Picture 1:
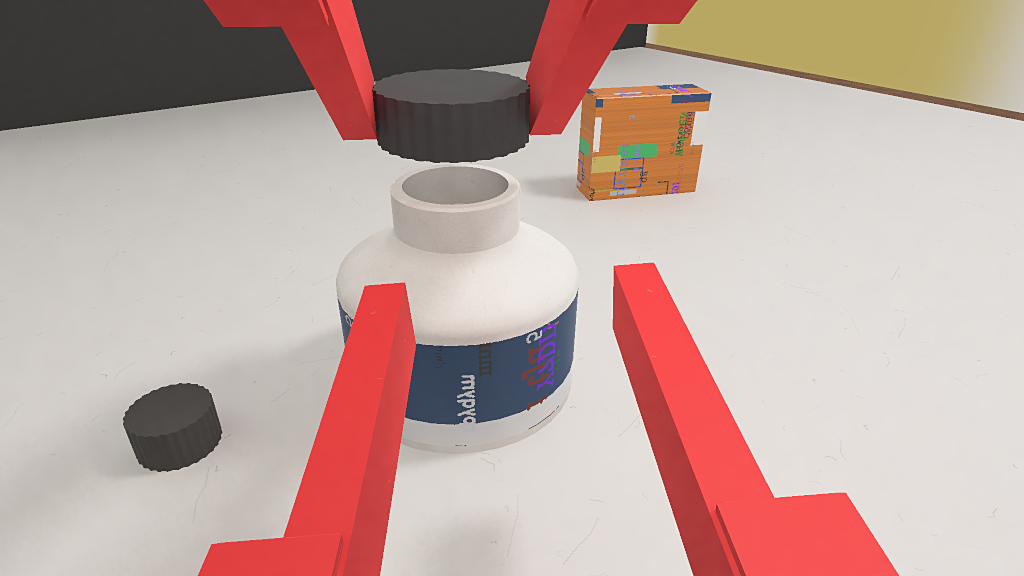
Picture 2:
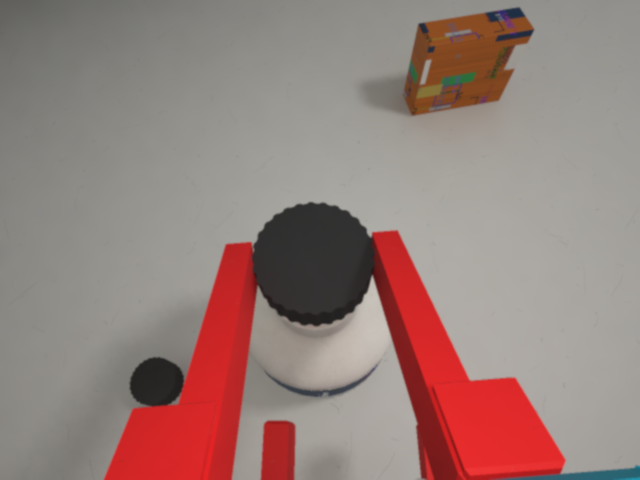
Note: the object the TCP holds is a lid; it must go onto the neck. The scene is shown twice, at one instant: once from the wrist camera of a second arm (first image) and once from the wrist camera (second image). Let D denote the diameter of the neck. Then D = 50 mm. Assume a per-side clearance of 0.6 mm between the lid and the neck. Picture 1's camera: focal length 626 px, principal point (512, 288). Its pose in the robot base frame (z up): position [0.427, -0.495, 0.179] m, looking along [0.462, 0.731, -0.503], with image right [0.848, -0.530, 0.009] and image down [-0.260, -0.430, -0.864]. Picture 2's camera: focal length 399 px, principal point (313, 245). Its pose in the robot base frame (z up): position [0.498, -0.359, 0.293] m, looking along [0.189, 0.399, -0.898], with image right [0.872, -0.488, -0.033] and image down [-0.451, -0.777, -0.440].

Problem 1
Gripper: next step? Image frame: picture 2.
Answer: It's lined up and straight, so slide it straight on.
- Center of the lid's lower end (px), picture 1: (453, 138)
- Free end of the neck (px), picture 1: (455, 184)
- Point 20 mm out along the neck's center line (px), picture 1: (453, 132)
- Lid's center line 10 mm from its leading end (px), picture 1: (452, 111)
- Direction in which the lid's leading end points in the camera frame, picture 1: [-0.01, 0.86, 0.50]
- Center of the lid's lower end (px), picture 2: (314, 270)
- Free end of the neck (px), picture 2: (315, 283)
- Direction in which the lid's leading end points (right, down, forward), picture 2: [0.03, 0.44, 0.90]
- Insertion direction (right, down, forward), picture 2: [0.03, 0.44, 0.90]
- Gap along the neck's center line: 18 mm
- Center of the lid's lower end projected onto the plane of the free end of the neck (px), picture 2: (315, 283)
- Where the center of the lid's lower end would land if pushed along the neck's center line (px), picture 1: (455, 184)
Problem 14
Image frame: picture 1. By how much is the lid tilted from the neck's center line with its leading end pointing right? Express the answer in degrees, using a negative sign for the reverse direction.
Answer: 0
